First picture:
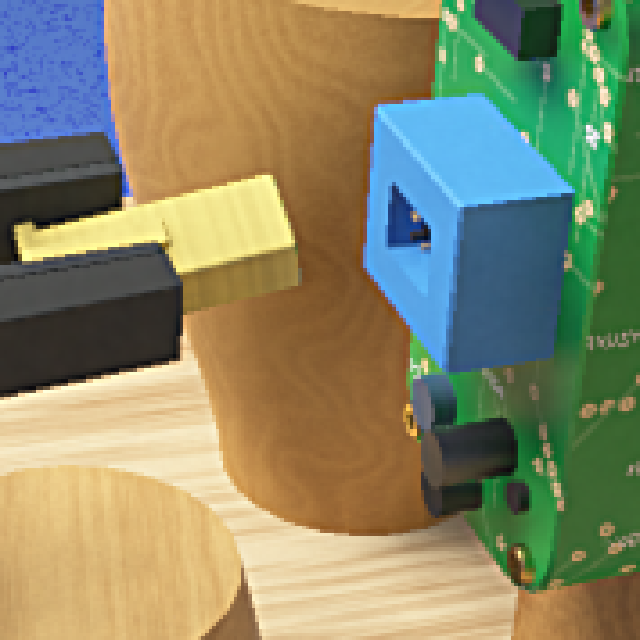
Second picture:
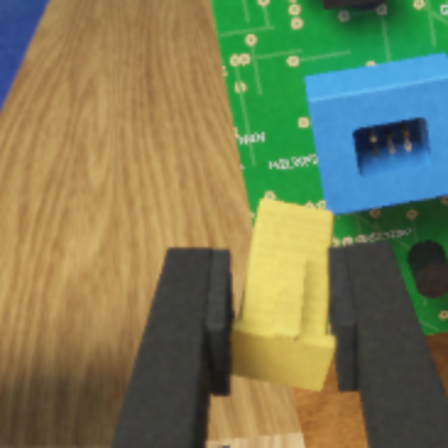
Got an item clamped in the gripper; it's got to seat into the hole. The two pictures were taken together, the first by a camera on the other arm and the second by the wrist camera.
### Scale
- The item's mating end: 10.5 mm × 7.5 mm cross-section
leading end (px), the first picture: (286, 229)
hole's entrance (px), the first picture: (408, 239)
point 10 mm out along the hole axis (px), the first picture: (316, 251)
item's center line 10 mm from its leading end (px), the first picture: (196, 251)
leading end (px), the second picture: (293, 224)
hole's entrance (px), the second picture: (392, 147)
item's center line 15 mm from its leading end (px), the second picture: (285, 292)
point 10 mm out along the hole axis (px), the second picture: (401, 172)
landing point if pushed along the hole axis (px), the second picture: (291, 204)
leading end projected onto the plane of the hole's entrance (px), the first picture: (347, 221)
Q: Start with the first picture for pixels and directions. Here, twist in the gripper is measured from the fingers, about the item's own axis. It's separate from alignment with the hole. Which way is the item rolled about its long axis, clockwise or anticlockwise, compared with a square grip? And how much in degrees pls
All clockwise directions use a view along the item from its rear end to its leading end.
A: clockwise, 12 degrees
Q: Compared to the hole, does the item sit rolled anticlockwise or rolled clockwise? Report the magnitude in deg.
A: clockwise, 21 degrees
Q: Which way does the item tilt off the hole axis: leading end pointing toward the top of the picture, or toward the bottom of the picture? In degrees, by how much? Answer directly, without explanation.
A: up, 6 degrees
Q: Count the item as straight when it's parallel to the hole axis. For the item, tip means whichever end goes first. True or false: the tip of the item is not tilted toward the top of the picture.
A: False
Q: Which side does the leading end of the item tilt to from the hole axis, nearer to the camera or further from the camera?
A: nearer
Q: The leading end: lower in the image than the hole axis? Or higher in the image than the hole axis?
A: higher
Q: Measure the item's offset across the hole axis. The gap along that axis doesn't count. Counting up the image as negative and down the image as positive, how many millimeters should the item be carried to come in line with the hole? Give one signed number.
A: +3 mm
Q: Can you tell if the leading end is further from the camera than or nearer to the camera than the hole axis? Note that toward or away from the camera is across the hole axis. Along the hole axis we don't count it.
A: further
